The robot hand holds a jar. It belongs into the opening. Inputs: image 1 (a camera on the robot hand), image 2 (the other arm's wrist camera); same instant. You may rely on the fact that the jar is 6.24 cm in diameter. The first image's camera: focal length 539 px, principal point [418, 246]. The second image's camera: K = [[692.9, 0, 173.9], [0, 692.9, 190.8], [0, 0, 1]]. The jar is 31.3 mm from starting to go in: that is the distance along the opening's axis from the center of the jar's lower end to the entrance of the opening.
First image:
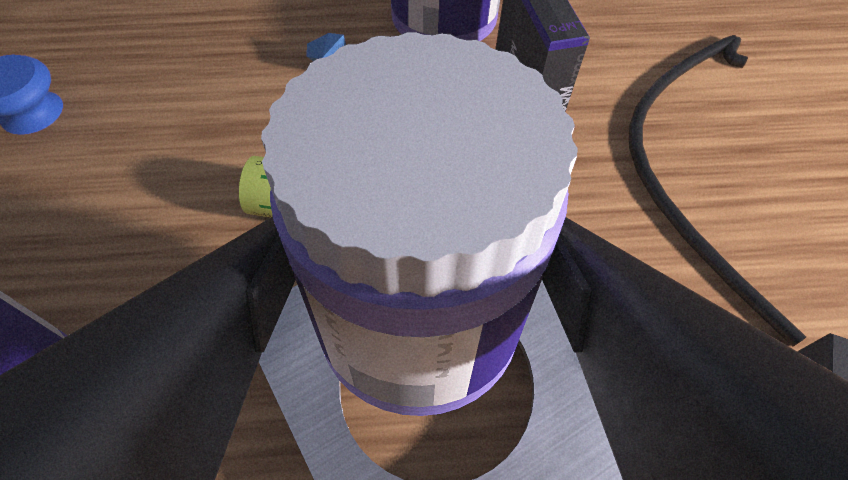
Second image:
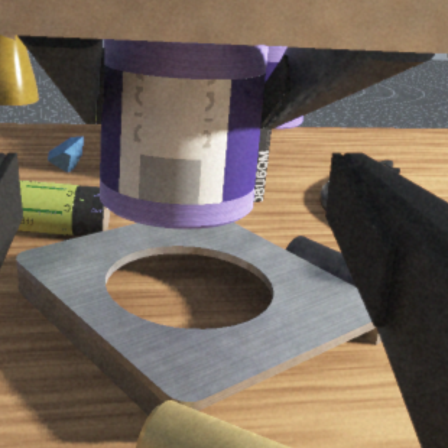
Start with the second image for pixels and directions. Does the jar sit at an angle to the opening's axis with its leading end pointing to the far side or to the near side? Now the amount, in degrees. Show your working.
If it were straight, the jar would be seen about 68° from end-on
It's seen about 71° from end-on
Its top leans 71 - 68 = 3° to the far side, so its leading end points to the near side
Answer: Near side, 3°

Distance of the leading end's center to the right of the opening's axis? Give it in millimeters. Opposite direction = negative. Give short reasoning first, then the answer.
Leading end at [175, 202], opening at [189, 282]
Gap along the axis ≈ 31.3 mm
Pushed straight in, it lands at [171, 270]
Its miss has a component of 19.5 px left
Scale that way ≈ 2.39 px/mm
Offset = 19.5 / 2.39 = 8.2 mm
Answer: -8.2

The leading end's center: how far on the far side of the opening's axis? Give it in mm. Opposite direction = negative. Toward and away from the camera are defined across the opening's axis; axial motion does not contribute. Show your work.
The second image: leading end at [175, 202], opening at [189, 282]
The first image: leading end at [418, 318], opening at [436, 380]
Let g be the gap along the axis, d the offset away from the second image's camera, and s the offset to the right in the second image
s ≈ -8.1 mm
In the second image it looks 31.8 mm out along the axis: 0.88 g + 0.48 d + 0.01 s = 31.8
In the first image it looks 18.1 mm out along the axis: 0.29 g + 0.96 d - 0.03 s = 18.1
Solving: g = 31.2 mm, d = 9.2 mm
Answer: 9.2
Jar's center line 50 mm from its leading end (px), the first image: [418, 225]
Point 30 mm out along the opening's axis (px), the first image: [439, 351]
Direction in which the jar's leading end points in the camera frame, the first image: [0.00, 0.55, 0.83]
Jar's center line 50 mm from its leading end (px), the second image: [183, 80]
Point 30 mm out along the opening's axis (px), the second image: [195, 216]
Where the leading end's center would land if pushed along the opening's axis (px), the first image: [418, 351]
